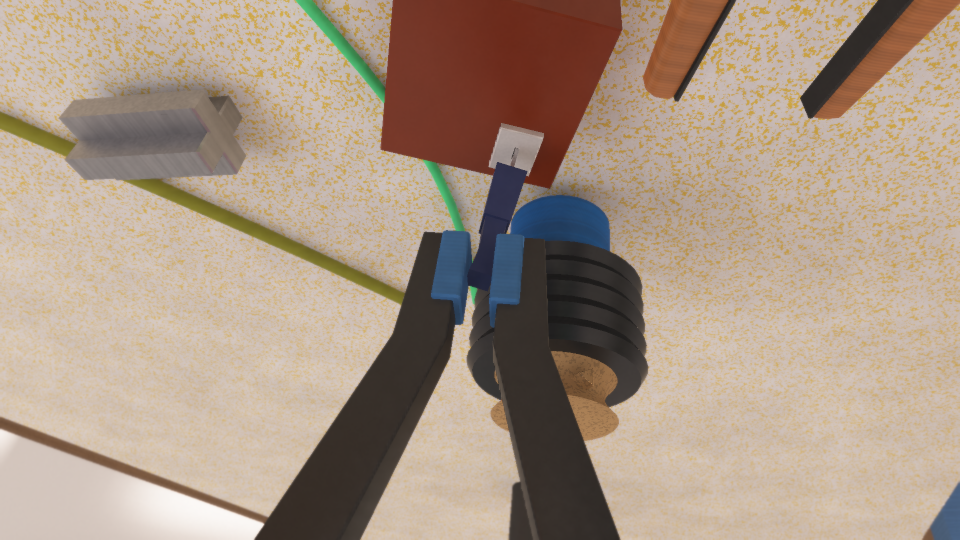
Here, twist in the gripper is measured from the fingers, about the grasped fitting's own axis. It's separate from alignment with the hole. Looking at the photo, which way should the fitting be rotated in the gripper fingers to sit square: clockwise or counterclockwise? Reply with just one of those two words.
counterclockwise
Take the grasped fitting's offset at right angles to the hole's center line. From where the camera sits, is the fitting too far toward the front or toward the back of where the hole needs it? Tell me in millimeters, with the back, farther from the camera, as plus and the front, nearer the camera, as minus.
-1.3 mm
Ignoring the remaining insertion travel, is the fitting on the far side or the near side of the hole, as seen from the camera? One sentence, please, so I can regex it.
It is on the near side.
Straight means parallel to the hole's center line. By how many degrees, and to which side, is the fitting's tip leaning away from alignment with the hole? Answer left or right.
7 degrees, right
